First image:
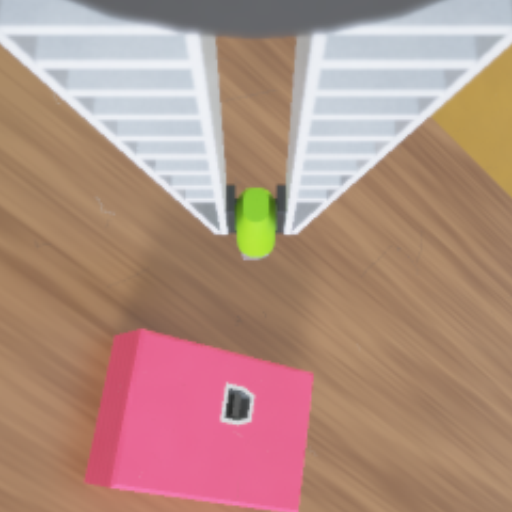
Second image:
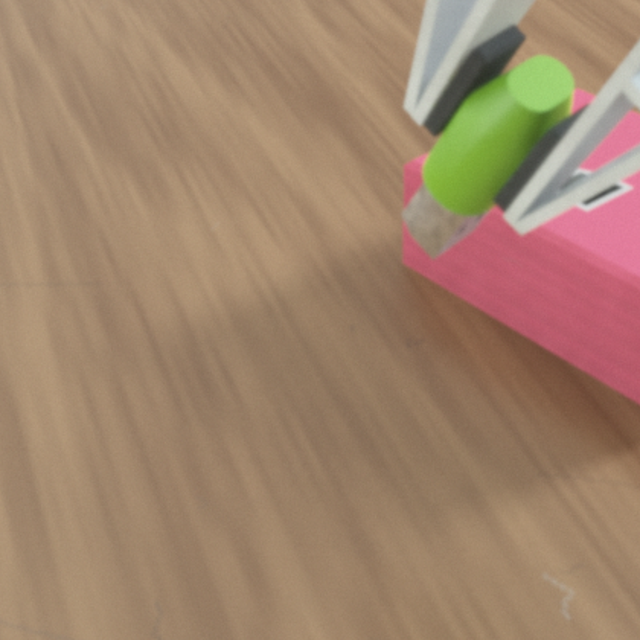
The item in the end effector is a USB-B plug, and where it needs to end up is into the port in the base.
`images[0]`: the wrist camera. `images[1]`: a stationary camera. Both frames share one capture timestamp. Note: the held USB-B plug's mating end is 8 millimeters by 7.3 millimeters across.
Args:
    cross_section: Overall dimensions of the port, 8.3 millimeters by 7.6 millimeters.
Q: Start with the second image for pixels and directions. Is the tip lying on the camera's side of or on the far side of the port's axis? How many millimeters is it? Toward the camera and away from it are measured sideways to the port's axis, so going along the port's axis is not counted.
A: Camera's side, 38 mm

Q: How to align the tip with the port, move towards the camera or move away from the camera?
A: Away

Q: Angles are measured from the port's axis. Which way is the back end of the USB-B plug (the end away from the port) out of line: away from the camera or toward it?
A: Toward it

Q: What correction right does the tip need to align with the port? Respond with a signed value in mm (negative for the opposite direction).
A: +21

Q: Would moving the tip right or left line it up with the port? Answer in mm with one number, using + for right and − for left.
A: +21

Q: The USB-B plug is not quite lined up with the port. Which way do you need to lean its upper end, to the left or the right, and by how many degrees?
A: To the left, 23°

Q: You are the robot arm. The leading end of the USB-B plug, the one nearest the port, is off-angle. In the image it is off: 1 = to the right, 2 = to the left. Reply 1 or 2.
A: 2
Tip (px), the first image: (255, 246)
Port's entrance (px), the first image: (238, 405)
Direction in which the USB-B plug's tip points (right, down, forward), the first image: [0.00, 0.34, 0.94]
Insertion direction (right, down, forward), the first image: [-0.54, 0.21, 0.82]
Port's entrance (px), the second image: (585, 187)
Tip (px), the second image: (433, 225)
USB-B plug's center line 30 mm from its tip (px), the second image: (539, 85)
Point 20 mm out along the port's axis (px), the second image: (597, 67)
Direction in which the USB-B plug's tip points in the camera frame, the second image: [-0.28, 0.44, 0.85]
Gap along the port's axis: 14 mm
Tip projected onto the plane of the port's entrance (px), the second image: (431, 317)
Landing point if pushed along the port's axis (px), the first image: (229, 256)
